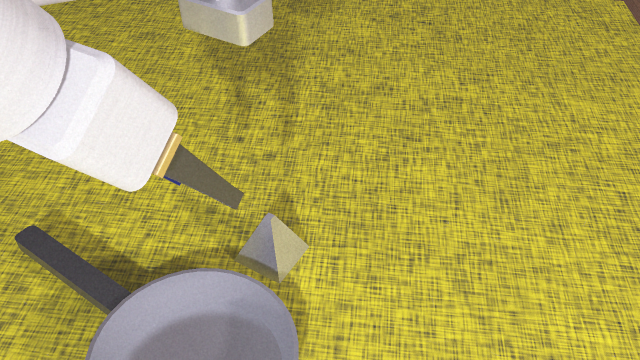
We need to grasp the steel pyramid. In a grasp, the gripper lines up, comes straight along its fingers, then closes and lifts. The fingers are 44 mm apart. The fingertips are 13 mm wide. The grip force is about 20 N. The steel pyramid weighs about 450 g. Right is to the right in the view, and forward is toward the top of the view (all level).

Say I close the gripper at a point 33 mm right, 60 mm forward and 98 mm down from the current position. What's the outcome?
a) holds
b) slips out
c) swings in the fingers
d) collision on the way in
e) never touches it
b
